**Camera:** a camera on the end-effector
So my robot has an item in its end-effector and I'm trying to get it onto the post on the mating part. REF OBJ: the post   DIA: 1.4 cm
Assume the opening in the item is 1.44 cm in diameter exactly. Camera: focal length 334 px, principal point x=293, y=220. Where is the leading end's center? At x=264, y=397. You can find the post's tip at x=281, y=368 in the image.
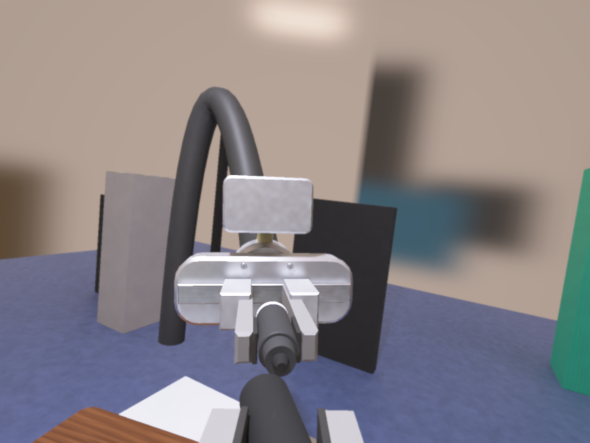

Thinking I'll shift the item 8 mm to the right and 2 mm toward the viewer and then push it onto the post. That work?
No. Swing the item's tail end 7° to the left, pivoting on its leading end. Then make that move, and push it straight on.

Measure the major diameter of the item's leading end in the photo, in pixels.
53

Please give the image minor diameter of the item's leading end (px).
45

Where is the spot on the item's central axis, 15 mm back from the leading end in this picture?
x=272, y=426

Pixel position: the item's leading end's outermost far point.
x=267, y=420

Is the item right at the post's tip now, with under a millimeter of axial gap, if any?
No

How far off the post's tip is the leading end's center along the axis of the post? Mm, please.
13 mm

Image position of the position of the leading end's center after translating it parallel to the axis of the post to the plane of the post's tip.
x=262, y=377

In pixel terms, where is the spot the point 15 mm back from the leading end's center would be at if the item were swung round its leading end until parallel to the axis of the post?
x=266, y=426
